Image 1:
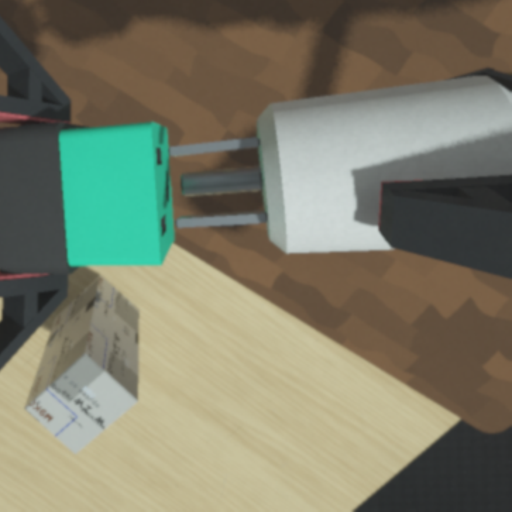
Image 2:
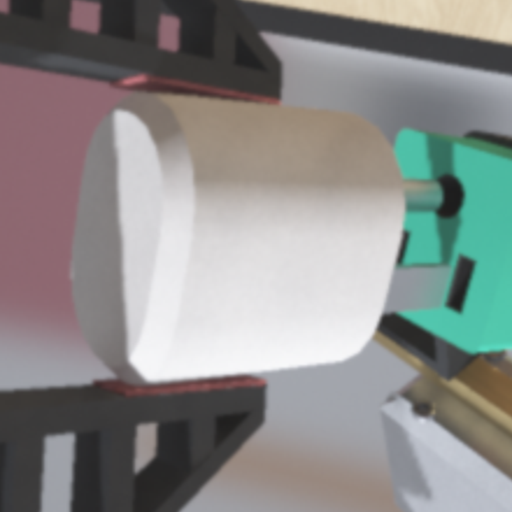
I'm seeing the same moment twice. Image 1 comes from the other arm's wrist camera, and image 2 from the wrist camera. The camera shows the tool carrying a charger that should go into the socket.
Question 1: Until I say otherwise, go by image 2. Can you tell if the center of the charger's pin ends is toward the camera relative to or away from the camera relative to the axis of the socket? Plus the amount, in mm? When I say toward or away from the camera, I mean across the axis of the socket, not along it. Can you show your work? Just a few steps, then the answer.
Image 2: tip at (422, 234), socket at (436, 235)
Image 1: tip at (177, 185), socket at (164, 188)
Let g be the gap along the axis, d the offset away from image 2's camera, and s the offset downward in image 2
s ≈ 0.0 mm
In image 2 it looks 2.0 mm out along the axis: 0.65 g + 0.76 d = 2.0
In image 1 it looks 2.6 mm out along the axis: 0.99 g - 0.04 d - 0.1 s = 2.6
Solving: g = 2.6 mm, d = 0.4 mm
=> away, 0.4 mm
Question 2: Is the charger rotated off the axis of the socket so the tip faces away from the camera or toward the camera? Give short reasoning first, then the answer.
If it were straight, the charger would be seen about 41° from end-on
It's seen about 44° from end-on
Its back end leans 44 - 41 = 3° away from the camera, so its tip points toward the camera
=> toward
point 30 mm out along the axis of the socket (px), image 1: (338, 179)
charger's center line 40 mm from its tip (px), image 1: (426, 164)
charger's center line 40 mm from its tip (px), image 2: (177, 238)
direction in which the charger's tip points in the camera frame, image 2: [0.82, 0.01, 0.57]
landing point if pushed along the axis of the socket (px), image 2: (434, 235)
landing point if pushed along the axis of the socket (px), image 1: (164, 186)
